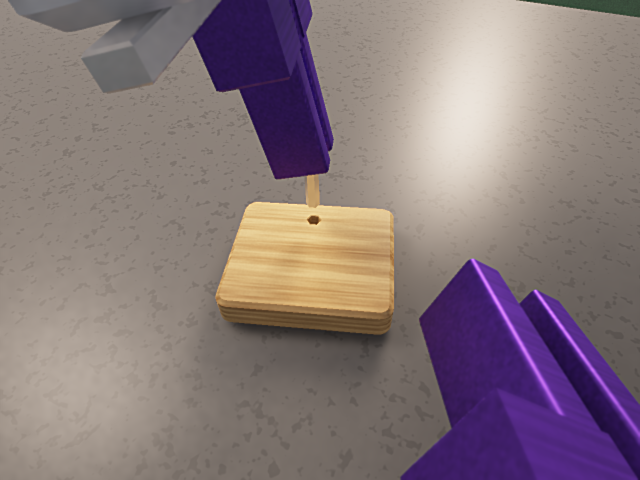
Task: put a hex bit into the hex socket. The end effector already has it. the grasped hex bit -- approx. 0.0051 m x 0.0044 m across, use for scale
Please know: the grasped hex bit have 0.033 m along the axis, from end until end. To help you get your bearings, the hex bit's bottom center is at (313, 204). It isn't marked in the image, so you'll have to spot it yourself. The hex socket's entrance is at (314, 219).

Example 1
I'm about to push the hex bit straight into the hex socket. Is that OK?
Yes. It's lined up and straight, so slide it straight in.
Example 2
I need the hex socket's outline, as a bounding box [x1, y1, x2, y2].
[307, 215, 320, 224]
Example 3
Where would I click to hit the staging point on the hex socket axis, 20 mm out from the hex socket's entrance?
(311, 179)
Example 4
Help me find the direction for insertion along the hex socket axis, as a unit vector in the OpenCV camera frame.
[0.03, 0.68, 0.73]
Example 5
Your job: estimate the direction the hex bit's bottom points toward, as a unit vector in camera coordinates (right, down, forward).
[0.03, 0.68, 0.73]
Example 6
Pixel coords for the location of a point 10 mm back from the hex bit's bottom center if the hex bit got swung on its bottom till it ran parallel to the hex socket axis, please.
(311, 183)
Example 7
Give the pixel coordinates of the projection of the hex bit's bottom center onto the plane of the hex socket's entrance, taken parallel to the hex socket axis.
(313, 219)
